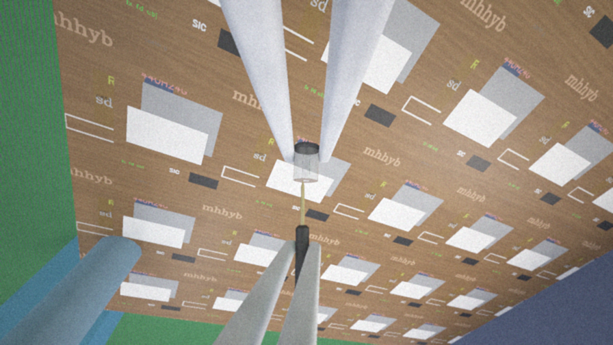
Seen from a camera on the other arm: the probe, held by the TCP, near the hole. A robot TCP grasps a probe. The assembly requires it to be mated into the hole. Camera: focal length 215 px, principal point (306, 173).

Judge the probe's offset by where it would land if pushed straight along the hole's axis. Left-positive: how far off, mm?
1.8 mm

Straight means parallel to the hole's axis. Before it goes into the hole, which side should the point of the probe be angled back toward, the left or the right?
It should be angled back toward the right.

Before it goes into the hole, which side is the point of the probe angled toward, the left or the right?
It's angled toward the left.
